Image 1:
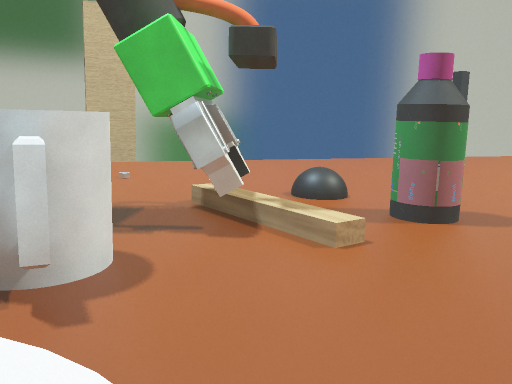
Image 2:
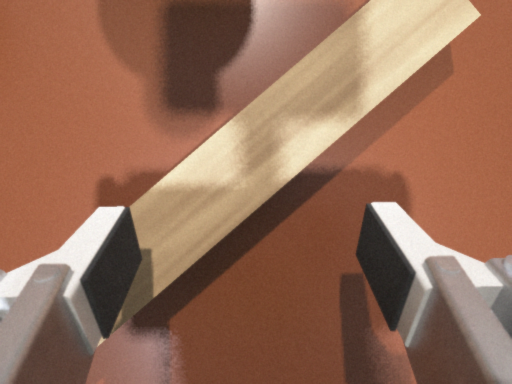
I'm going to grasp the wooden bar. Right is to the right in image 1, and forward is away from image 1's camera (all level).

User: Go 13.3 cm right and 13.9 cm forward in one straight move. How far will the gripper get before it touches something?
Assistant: About 10.9 cm
